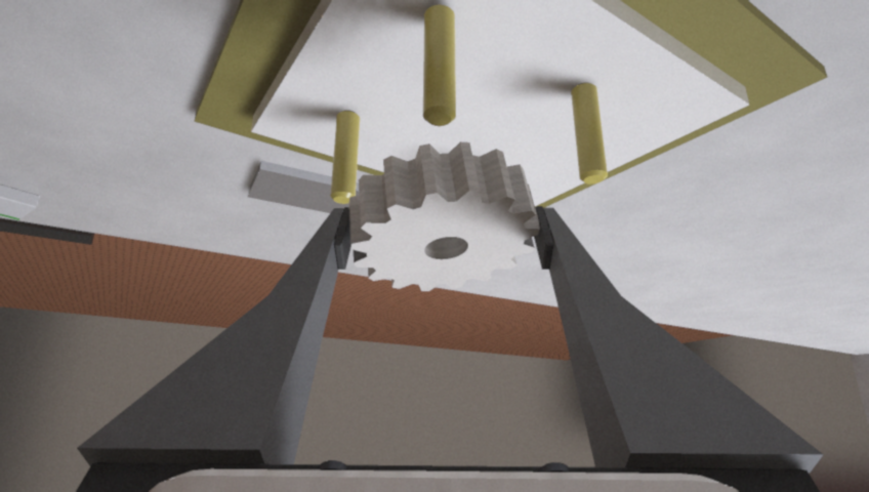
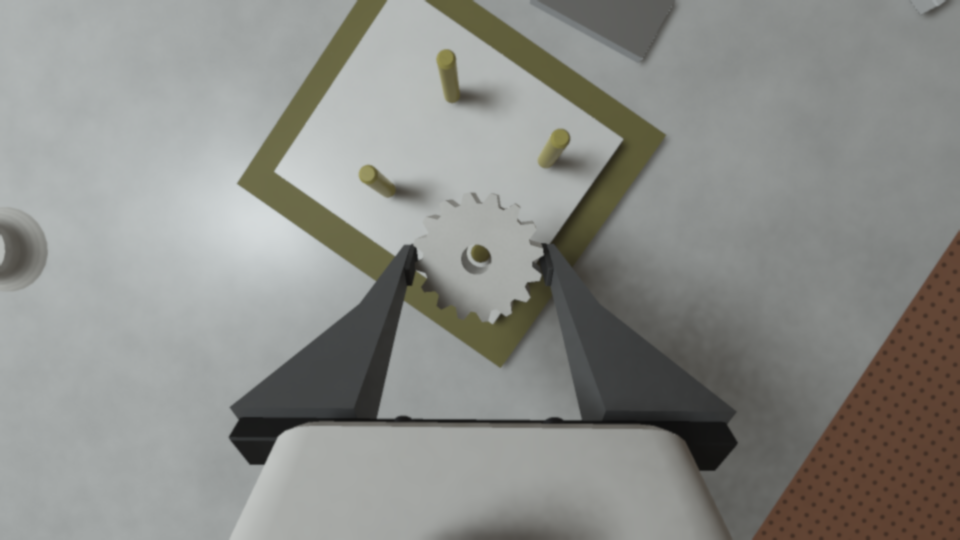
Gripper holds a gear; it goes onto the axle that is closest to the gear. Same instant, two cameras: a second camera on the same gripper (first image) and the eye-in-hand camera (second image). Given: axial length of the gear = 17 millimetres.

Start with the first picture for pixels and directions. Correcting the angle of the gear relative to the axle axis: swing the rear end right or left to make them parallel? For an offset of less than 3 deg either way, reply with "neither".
left

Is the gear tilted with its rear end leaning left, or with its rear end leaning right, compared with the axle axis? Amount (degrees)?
7 deg right

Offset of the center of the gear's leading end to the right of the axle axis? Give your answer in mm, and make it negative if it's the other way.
0.1

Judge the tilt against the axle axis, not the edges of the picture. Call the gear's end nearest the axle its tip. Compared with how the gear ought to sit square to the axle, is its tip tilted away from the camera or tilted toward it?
Away from the camera

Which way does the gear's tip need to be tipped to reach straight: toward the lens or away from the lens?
Toward the lens, by 11°.

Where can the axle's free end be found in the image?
(439, 119)

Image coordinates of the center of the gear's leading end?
(439, 203)

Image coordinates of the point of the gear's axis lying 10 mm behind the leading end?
(443, 230)

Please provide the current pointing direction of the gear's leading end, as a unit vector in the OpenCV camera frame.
[-0.11, -0.85, 0.51]

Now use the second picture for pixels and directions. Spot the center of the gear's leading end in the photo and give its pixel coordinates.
(480, 253)

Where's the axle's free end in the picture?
(480, 252)

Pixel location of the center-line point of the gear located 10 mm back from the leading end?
(478, 256)

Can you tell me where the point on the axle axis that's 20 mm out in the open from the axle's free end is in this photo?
(480, 252)

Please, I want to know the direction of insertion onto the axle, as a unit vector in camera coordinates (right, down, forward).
[0.02, -0.03, 1.00]

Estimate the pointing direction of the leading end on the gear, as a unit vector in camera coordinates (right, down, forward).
[0.15, -0.22, 0.96]

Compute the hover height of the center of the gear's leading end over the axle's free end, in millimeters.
31.3

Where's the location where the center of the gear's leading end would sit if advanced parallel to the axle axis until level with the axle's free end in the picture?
(480, 254)

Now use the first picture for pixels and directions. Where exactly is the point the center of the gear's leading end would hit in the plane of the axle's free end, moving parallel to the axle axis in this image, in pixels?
(439, 118)
